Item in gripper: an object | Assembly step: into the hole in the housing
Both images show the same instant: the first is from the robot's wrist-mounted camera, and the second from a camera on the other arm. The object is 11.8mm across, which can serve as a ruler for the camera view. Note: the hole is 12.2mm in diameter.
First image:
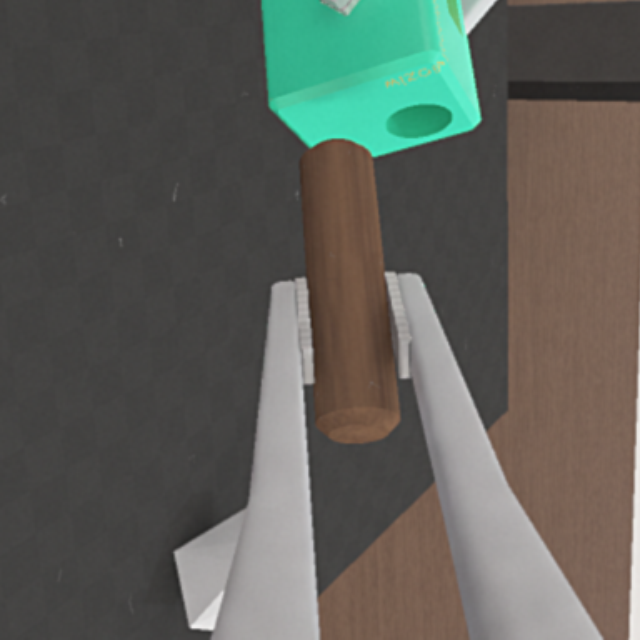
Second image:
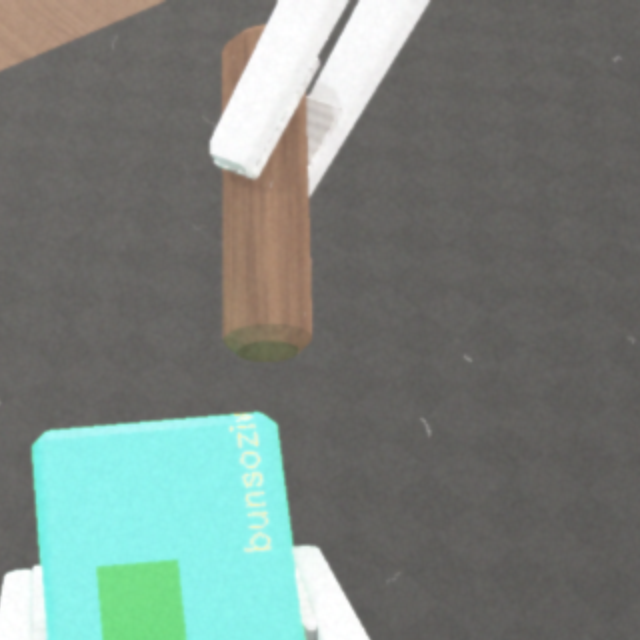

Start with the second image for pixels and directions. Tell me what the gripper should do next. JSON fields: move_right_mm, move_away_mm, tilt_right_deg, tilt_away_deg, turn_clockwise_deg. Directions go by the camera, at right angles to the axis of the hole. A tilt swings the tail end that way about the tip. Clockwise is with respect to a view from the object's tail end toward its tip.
{"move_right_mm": -20.9, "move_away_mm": -10.8, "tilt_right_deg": -6, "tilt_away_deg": 1, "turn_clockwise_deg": 0}
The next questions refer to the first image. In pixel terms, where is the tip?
(335, 153)
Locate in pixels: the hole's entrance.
(418, 121)
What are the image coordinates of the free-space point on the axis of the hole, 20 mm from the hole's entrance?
(433, 221)
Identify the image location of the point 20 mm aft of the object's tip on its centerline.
(344, 262)
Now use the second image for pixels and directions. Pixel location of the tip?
(267, 351)
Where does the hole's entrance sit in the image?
(113, 446)
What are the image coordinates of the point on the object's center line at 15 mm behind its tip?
(266, 248)
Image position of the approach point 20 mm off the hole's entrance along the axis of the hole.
(100, 297)
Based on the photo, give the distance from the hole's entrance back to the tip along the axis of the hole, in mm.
13.9
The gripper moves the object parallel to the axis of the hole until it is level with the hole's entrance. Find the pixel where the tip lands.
(281, 451)
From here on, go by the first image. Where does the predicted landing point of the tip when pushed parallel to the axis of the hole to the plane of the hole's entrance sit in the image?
(327, 79)
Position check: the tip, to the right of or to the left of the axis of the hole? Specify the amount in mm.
14.8 mm left
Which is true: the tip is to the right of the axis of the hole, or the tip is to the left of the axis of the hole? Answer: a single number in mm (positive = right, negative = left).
-14.8
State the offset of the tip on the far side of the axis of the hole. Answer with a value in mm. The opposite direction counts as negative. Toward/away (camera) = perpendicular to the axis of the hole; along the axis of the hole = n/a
-18.3
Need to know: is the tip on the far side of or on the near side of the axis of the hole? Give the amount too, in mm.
18.3 mm to the near side
